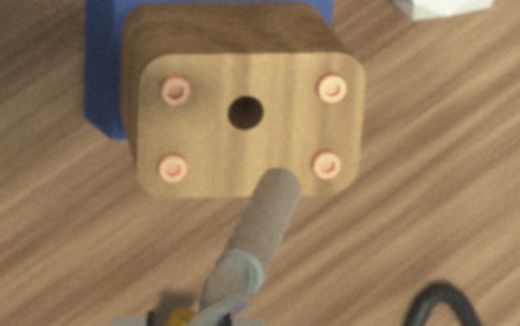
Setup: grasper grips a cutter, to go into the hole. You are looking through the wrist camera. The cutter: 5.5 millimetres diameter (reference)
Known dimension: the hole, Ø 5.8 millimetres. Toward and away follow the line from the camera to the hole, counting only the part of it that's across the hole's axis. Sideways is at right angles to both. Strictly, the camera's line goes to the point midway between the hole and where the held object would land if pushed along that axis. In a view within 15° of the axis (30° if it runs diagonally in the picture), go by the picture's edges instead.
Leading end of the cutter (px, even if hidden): (279, 186)
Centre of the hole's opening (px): (245, 113)
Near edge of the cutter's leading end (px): (273, 171)
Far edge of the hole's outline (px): (253, 128)
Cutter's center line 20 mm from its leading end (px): (251, 247)
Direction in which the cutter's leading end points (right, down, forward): [0.25, -0.20, 0.95]
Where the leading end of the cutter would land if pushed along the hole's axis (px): (228, 82)
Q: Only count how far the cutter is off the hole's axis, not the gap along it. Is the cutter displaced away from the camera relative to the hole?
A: No
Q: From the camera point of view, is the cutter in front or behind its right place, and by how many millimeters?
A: In front, 5.8 mm
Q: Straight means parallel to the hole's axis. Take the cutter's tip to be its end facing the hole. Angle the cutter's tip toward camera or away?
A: toward
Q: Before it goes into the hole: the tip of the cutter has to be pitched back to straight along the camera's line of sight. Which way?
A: Toward the lens
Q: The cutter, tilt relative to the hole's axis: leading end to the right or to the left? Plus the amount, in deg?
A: 17 deg right
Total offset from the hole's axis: 5.8 mm
